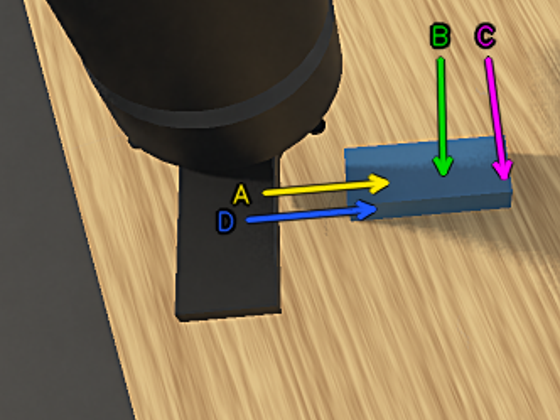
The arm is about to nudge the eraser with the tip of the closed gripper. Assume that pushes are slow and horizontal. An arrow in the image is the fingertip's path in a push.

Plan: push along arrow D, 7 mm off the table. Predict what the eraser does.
It slides, and turns counterclockwise by about 5° (seen from above).

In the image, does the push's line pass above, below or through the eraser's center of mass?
Below it

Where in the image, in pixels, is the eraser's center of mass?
(427, 178)

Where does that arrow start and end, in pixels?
From (248, 219) to (372, 209)
